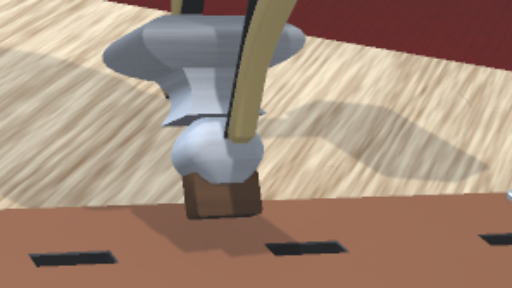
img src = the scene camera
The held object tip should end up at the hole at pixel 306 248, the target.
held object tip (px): (225, 216)
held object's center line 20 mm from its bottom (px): (215, 136)
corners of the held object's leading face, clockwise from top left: (188, 220), (199, 216), (261, 213), (249, 217)
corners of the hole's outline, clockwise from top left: (265, 244), (336, 241), (348, 252), (276, 255)
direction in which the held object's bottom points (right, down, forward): [0.12, 0.97, -0.20]
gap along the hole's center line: 10 mm
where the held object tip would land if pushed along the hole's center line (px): (221, 253)
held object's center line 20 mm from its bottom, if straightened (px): (234, 139)
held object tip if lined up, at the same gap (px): (311, 212)
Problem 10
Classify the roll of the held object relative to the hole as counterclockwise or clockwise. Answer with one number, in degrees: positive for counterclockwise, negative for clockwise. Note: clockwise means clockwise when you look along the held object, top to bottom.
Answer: +10
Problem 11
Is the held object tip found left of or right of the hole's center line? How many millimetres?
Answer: 21 mm left
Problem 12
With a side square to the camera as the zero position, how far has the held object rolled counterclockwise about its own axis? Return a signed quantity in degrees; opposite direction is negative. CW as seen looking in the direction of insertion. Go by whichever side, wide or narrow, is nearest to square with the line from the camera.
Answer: +31
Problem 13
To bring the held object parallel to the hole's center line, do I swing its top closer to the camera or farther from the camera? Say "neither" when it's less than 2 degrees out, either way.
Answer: closer
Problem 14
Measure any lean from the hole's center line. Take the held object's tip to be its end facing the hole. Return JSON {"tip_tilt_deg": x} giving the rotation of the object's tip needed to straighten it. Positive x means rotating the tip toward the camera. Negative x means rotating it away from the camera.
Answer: {"tip_tilt_deg": -28}
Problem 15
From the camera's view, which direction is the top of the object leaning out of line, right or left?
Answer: Left
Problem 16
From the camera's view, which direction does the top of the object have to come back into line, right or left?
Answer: Right
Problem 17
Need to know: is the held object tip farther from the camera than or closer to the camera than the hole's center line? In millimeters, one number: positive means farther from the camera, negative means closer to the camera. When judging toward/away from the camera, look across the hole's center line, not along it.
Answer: -10
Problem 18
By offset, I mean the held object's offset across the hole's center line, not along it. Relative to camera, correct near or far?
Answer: Far
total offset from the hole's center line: 23 mm
